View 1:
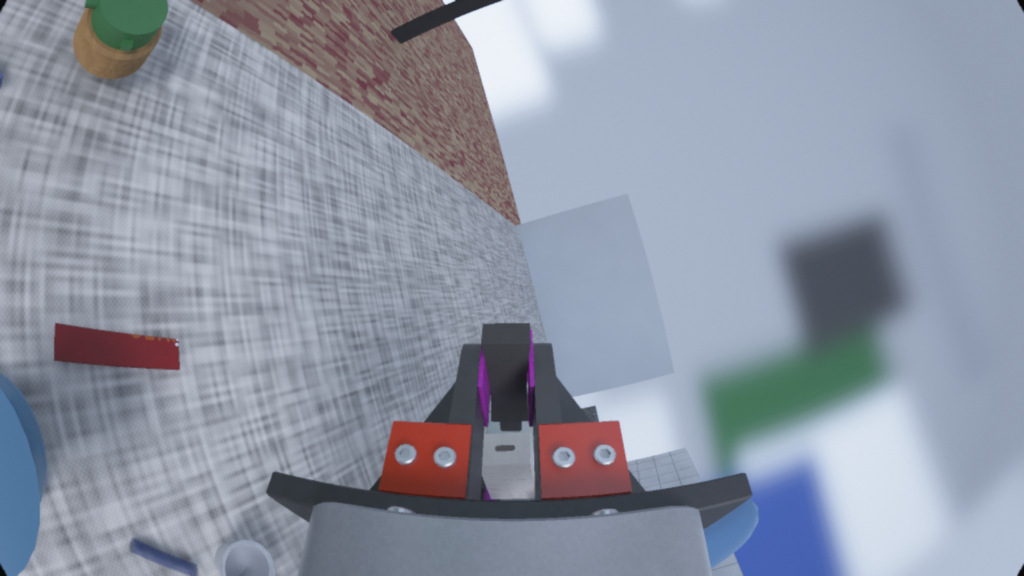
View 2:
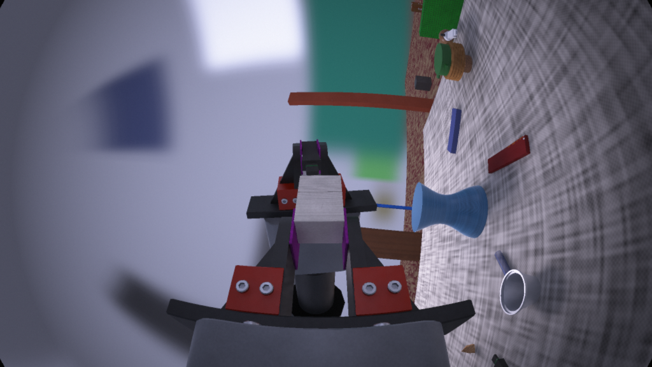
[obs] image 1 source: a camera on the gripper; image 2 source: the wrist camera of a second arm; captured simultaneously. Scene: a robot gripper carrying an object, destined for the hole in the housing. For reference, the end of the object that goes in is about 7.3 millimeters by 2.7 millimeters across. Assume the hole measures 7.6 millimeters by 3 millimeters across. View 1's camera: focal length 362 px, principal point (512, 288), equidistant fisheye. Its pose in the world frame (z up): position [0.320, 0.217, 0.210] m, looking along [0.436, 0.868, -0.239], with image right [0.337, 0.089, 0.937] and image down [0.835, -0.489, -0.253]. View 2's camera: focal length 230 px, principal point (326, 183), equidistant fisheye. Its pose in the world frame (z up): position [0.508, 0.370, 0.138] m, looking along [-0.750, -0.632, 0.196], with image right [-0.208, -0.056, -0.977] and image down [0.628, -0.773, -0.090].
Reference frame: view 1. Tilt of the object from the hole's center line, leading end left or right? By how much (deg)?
left, 4°
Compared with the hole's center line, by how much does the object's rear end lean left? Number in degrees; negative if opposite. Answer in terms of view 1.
-4
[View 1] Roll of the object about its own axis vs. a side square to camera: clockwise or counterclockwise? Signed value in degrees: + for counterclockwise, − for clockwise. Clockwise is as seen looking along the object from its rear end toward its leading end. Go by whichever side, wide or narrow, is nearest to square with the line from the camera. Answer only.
-3
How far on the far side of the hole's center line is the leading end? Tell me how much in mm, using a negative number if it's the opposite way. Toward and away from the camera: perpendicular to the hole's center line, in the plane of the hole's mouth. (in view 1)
-5.4
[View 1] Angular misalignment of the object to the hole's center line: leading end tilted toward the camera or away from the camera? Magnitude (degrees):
away, 11°
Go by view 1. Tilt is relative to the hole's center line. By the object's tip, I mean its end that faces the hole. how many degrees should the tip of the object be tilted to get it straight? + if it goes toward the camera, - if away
+11°
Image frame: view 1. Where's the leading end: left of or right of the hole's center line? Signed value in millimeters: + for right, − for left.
3.8
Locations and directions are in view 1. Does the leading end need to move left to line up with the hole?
yes
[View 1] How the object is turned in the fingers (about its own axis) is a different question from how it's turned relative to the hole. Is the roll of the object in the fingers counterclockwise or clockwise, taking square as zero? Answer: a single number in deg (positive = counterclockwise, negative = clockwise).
0
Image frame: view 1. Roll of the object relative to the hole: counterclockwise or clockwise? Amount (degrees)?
counterclockwise, 1°
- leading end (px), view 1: (511, 428)
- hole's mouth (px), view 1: (504, 448)
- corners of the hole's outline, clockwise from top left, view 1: (495, 445), (515, 444), (514, 450), (494, 451)
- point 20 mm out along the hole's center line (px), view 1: (496, 414)
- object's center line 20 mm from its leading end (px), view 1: (509, 395)
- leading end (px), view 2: (312, 173)
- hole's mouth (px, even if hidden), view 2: (320, 187)
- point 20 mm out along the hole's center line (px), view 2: (321, 164)
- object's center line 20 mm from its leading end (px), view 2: (310, 159)
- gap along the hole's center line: 17.5 mm
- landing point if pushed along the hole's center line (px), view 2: (311, 194)
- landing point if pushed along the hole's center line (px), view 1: (517, 457)
